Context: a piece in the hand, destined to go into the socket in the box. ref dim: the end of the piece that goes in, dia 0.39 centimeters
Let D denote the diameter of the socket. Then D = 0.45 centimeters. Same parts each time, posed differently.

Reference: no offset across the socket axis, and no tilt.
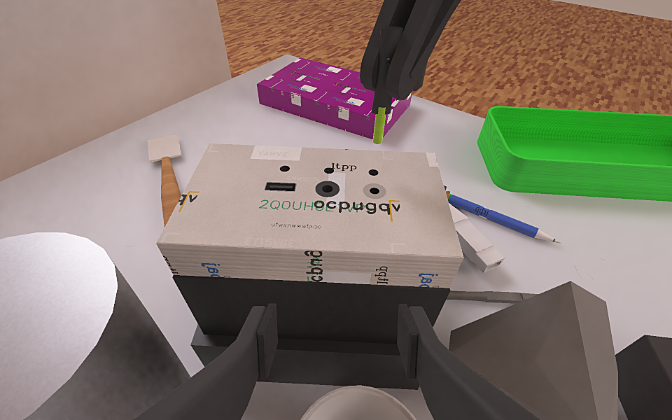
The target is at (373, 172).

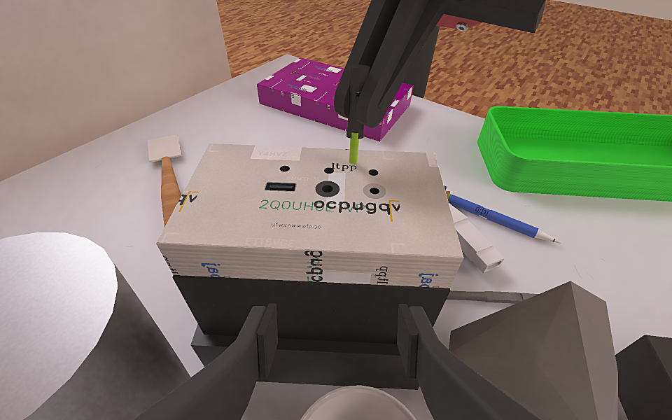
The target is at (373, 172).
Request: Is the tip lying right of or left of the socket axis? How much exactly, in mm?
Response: left, 10 mm
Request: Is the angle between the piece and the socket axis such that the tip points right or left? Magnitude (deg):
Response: 0°
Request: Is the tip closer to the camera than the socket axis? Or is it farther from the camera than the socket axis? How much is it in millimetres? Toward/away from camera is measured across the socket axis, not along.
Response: farther, 5 mm

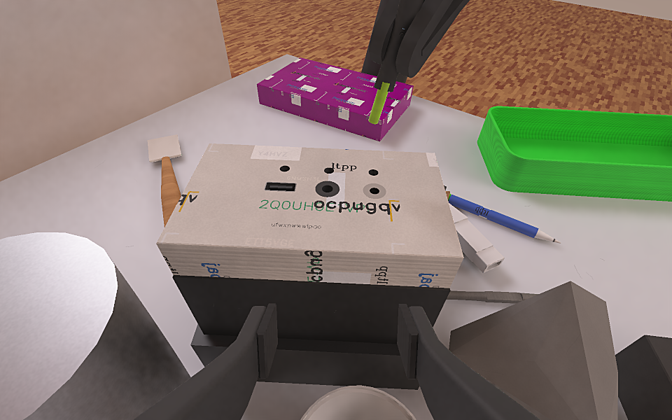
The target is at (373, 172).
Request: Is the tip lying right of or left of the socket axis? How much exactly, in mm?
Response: left, 3 mm
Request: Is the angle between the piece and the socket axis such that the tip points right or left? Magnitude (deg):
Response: left, 10°
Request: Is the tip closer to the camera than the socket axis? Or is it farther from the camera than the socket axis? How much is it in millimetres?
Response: closer, 2 mm

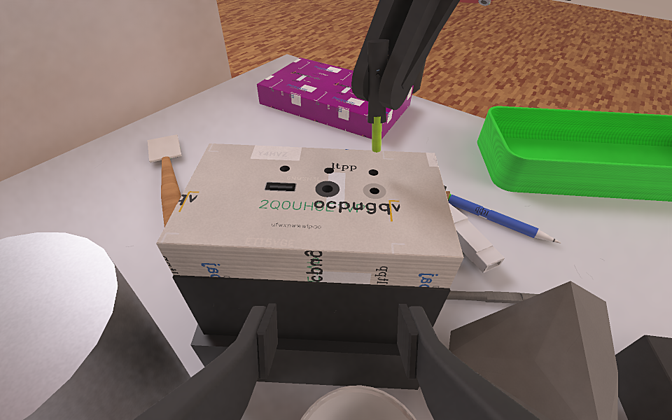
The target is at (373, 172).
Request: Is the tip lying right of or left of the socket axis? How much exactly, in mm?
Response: 0 mm
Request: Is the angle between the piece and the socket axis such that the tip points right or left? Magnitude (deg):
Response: right, 5°
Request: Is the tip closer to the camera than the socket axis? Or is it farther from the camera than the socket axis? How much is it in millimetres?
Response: 0 mm

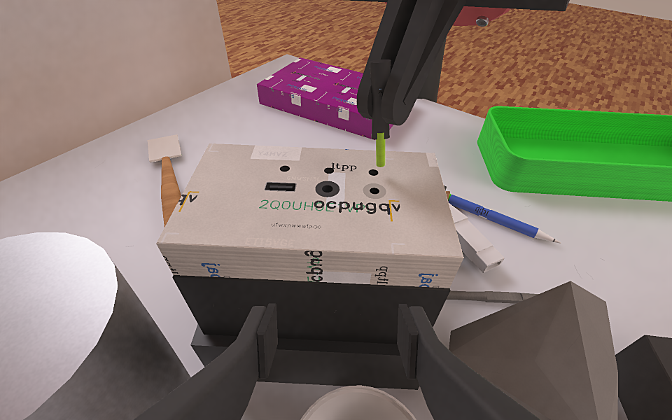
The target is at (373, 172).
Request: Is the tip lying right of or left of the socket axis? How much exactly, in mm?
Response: right, 3 mm
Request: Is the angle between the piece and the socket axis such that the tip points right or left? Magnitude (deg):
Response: right, 7°
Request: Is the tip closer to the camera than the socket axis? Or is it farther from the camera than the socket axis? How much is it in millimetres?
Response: closer, 1 mm

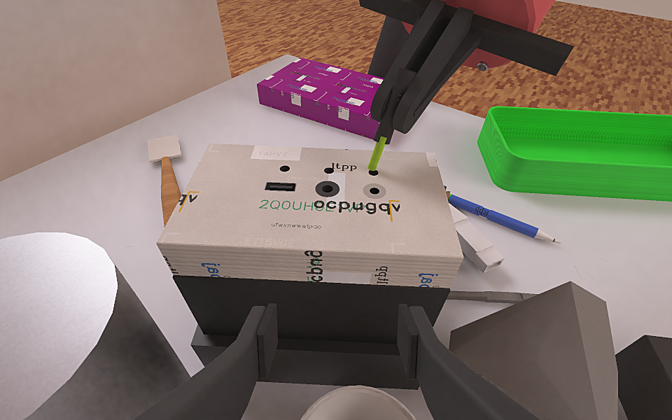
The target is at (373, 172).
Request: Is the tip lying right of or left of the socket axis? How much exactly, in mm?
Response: left, 1 mm
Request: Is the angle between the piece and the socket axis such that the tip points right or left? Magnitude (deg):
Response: left, 12°
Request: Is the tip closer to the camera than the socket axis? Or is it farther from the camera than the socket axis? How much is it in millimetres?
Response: farther, 2 mm

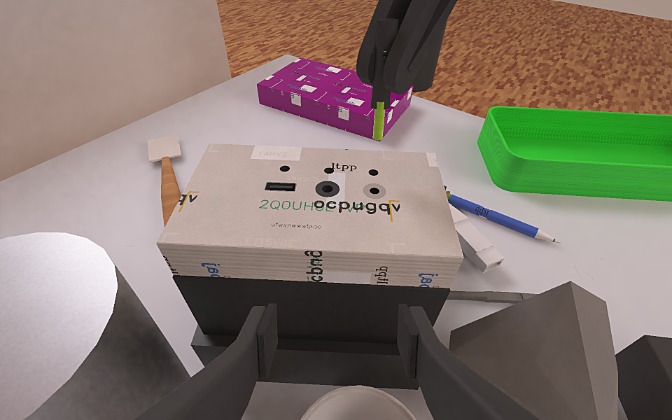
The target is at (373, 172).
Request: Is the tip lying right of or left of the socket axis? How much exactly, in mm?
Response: 0 mm
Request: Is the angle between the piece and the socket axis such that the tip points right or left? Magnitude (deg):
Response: right, 2°
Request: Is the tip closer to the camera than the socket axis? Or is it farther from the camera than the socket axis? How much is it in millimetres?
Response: closer, 1 mm

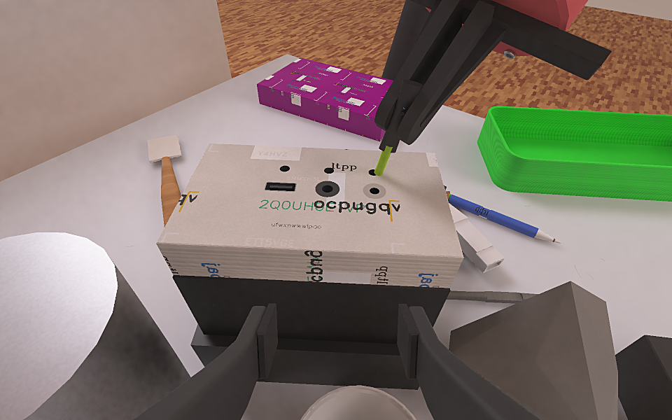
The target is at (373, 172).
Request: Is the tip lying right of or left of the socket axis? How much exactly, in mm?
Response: right, 2 mm
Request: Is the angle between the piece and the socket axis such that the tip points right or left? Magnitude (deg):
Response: left, 10°
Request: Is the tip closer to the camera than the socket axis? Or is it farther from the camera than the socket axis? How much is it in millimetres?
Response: closer, 1 mm
